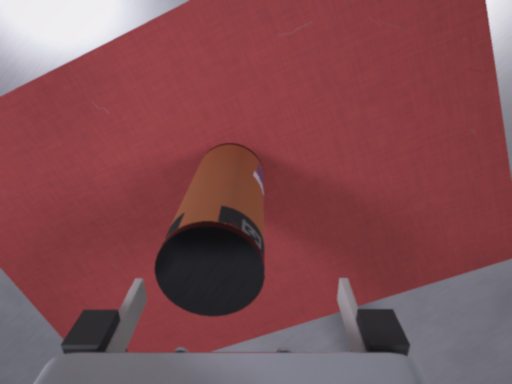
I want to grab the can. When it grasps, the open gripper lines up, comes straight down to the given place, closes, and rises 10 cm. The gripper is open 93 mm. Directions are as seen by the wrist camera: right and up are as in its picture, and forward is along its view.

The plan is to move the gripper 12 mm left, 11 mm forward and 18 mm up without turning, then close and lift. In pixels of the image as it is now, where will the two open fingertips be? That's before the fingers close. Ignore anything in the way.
(130, 248) and (310, 247)

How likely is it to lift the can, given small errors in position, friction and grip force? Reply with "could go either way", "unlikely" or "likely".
likely
